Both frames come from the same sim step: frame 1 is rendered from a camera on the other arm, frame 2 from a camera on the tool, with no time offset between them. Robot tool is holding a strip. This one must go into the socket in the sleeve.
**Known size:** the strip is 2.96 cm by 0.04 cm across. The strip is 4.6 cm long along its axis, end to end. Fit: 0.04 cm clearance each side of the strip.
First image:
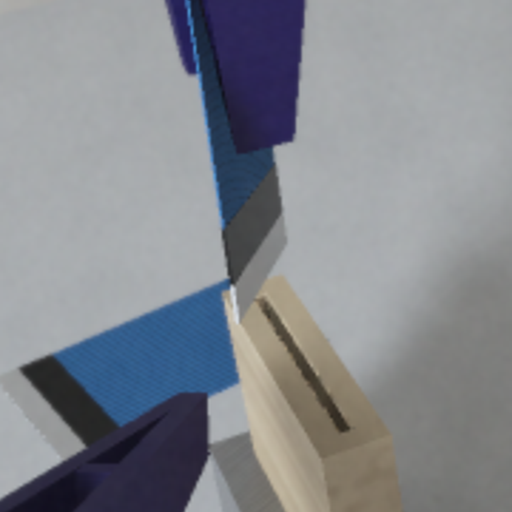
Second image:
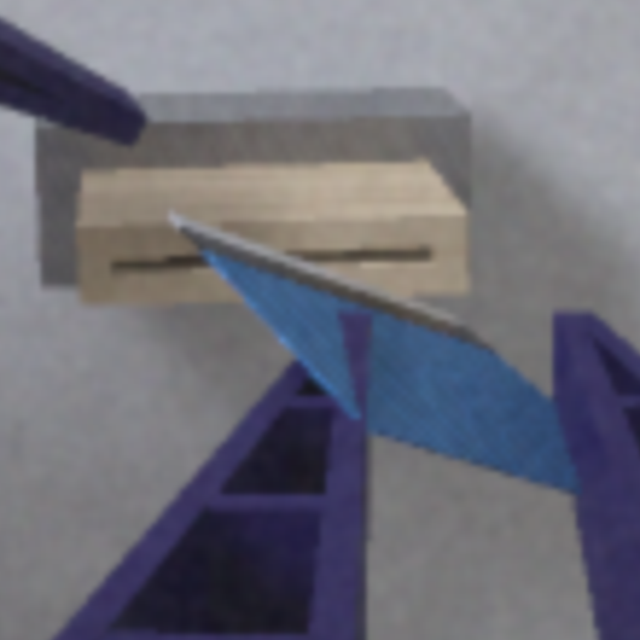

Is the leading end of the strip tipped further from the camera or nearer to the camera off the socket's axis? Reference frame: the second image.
nearer

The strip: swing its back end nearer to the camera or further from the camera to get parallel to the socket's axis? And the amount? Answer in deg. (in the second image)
nearer, 9 degrees

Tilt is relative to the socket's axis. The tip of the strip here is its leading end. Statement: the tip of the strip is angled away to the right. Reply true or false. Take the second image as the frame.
false

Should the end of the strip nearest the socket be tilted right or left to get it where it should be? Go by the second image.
right

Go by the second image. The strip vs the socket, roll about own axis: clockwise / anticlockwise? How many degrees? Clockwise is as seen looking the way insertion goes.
clockwise, 25 degrees

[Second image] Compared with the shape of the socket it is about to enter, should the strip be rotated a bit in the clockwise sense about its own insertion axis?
No

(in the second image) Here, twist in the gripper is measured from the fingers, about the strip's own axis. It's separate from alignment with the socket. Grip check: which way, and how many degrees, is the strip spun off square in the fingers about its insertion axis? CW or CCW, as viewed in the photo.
CW 27°

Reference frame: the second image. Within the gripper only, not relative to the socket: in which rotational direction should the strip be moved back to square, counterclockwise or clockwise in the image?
Counterclockwise

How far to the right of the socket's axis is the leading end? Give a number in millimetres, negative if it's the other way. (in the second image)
3.2
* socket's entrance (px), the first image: [300, 357]
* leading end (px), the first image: [263, 280]
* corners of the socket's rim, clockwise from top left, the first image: [255, 297], [265, 294], [350, 427], [340, 431]
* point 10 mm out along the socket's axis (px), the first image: [286, 283]
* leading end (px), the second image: [313, 267]
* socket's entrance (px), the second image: [274, 260]
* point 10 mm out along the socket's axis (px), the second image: [283, 289]
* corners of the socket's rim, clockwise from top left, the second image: [113, 259], [433, 249], [433, 261], [114, 272]
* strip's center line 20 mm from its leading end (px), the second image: [399, 347]
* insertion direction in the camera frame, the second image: [-0.14, -0.15, 0.98]
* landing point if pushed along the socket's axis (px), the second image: [303, 241]
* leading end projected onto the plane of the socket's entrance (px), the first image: [277, 350]

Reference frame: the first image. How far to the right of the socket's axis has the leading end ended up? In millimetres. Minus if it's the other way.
-2.4

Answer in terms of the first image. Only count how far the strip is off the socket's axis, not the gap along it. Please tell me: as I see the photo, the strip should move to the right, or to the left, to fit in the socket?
To the right

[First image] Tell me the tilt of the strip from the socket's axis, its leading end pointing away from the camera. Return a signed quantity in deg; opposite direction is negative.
-15
